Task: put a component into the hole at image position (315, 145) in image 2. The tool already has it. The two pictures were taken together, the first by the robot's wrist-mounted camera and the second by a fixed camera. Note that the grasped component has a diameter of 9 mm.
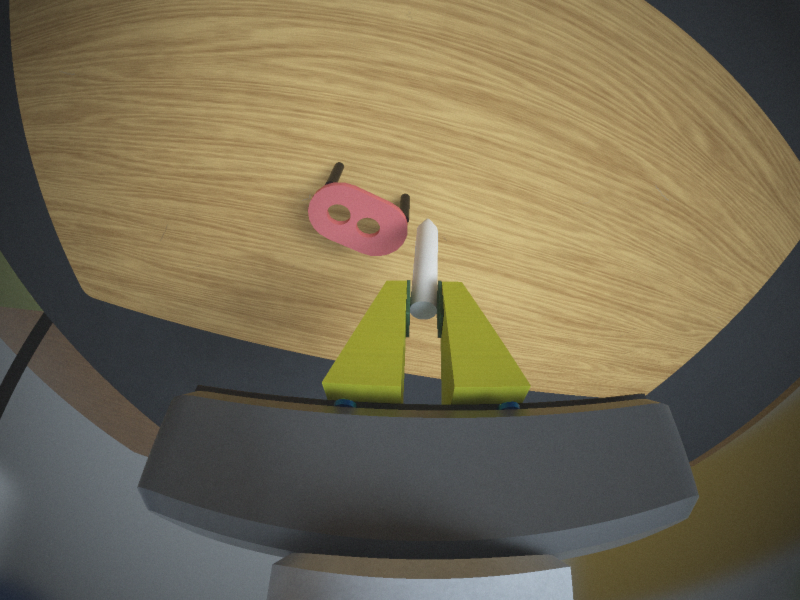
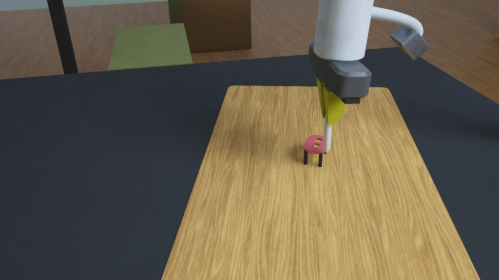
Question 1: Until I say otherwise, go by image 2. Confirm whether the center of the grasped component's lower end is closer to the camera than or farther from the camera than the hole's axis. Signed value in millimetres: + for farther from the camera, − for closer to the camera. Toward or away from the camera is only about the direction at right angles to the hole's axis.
-23.8

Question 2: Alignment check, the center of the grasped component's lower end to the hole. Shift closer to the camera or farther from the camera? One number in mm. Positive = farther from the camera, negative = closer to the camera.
23.8

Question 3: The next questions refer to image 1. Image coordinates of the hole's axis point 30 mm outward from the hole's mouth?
[359, 270]

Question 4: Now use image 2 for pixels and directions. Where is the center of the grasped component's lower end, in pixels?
[326, 152]

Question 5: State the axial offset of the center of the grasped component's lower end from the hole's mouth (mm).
2.9 mm

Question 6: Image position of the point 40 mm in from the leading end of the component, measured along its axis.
[328, 124]

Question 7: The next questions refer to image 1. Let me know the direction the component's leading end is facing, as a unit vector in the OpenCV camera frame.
[0.09, -0.71, 0.70]

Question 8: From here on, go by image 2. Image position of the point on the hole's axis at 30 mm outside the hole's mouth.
[316, 125]

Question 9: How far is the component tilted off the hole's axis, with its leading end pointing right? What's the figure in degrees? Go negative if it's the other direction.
0.5

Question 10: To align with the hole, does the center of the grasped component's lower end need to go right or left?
left

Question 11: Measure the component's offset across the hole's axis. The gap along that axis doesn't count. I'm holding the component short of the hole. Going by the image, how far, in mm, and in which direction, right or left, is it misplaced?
15.0 mm, right

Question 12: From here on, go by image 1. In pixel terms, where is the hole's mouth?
[367, 227]

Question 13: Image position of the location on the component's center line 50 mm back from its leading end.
[423, 302]

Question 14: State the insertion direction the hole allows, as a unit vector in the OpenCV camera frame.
[0.05, -0.71, 0.70]

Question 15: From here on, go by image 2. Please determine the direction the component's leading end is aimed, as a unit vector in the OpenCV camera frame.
[0.03, 0.89, 0.45]

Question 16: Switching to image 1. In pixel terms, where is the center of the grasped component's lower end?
[427, 220]

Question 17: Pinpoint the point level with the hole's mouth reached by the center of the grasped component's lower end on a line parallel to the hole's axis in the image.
[427, 217]

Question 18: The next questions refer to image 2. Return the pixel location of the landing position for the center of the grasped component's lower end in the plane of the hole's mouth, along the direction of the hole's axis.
[326, 154]

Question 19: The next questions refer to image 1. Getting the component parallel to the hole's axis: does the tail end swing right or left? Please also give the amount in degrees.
right, 2.3 degrees

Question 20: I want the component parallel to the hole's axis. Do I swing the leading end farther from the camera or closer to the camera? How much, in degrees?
0.0 degrees
